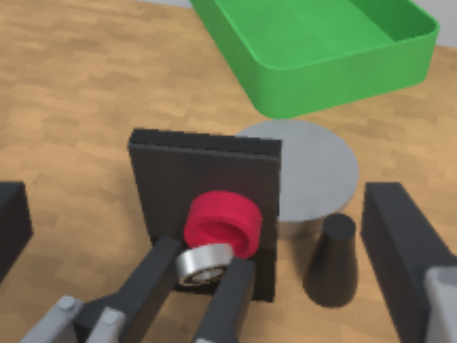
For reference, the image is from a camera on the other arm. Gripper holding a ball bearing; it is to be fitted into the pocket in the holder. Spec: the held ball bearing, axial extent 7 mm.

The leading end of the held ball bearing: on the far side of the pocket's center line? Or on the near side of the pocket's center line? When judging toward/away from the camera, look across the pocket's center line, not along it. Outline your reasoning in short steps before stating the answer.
Leading end at (203,255), pocket at (220,239)
Gap along the axis ≈ 10.7 mm
Pushed straight in, it lands at (209,230)
Its miss has a component of 6.7 px to the near side
Scale that way ≈ 1.59 px/mm
Offset = 6.7 / 1.59 = 4.2 mm
So: near side
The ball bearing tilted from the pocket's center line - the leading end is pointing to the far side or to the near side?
near side
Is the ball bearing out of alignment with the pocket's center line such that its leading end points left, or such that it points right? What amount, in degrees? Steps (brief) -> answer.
Leading end at (203,255)
10 mm back along its center line: (210,283)
If it were straight, that would be at (197,280)
The difference has a component of 12.7 px right
At about 2.94 px/mm, that's 12.7 / 2.94 = 4.3 mm
Its tail end leans asin(4.3 / 10) = 25° that way, so its leading end points left
So: 25 deg left
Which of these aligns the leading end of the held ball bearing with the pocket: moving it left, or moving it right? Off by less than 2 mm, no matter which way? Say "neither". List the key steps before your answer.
Leading end at (203,255), pocket at (220,239)
Gap along the axis ≈ 10.7 mm
Pushed straight in, it lands at (209,230)
Its miss has a component of 13.3 px left
Scale that way ≈ 2.7 px/mm
Offset = 13.3 / 2.7 = 4.9 mm
So: right
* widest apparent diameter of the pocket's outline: 58 px
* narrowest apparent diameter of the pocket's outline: 34 px
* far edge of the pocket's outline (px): (217,255)
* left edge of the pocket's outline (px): (192,233)
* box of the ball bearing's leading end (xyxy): [174, 243, 231, 265]
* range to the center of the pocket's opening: 19.6 cm
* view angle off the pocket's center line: 55 deg
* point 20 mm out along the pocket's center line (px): (210,287)
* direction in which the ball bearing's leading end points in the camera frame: [-0.26, -0.84, 0.48]
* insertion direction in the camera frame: [0.14, -0.66, 0.74]
